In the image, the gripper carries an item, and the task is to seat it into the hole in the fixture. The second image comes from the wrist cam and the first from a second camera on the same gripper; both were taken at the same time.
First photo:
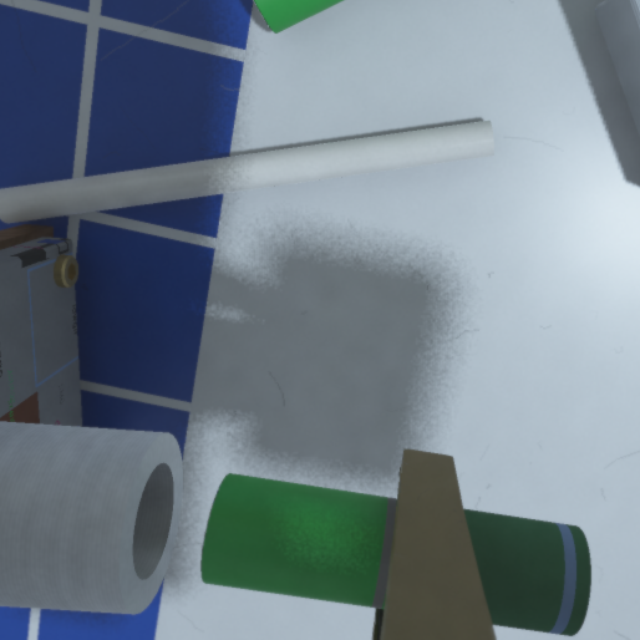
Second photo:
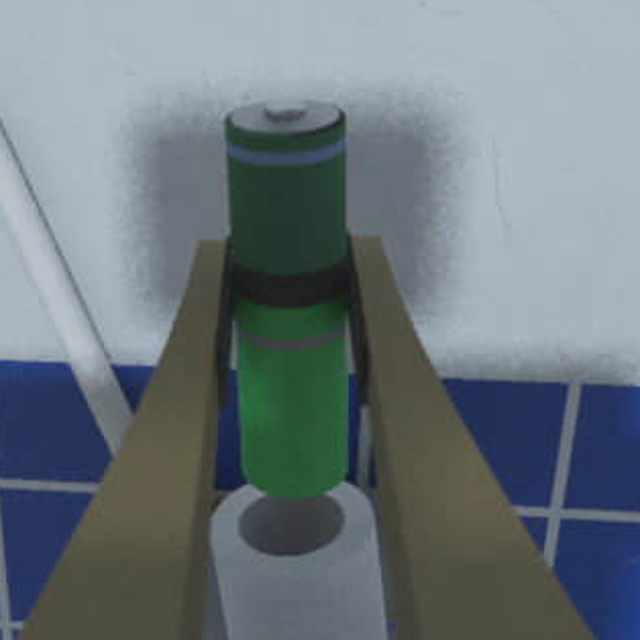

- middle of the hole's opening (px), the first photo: [155, 519]
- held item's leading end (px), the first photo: [215, 526]
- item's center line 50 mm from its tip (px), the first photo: [575, 579]
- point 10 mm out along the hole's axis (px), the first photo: [230, 524]
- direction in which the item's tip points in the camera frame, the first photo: [-0.99, -0.16, -0.05]
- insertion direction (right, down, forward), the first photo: [-1.00, -0.07, -0.03]
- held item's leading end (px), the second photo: [294, 468]
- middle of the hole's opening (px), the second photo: [291, 521]
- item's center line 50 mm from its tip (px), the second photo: [284, 115]
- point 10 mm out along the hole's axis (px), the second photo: [282, 460]
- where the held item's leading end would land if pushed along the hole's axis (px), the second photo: [300, 514]
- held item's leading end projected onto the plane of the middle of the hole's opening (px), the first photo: [159, 522]
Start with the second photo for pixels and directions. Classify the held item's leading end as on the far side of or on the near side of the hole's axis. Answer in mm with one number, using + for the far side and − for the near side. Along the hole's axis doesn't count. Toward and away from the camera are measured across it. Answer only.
1.3
